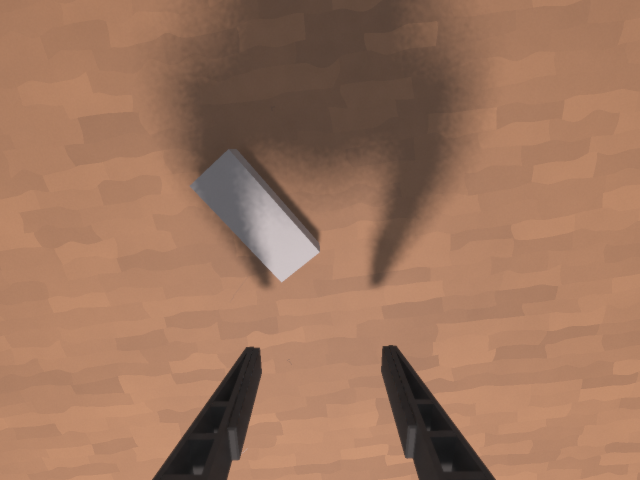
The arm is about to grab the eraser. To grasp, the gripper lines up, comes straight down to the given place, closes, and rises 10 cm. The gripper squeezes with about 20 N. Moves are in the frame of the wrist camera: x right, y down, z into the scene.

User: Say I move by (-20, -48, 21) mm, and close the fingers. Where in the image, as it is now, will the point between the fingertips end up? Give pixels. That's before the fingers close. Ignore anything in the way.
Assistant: (277, 234)

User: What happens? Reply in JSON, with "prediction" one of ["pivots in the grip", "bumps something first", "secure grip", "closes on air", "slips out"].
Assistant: {"prediction": "secure grip"}

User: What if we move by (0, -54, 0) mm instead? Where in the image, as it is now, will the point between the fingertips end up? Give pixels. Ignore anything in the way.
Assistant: (321, 217)

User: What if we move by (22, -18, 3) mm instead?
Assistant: (377, 310)

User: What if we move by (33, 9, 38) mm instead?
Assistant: (385, 346)
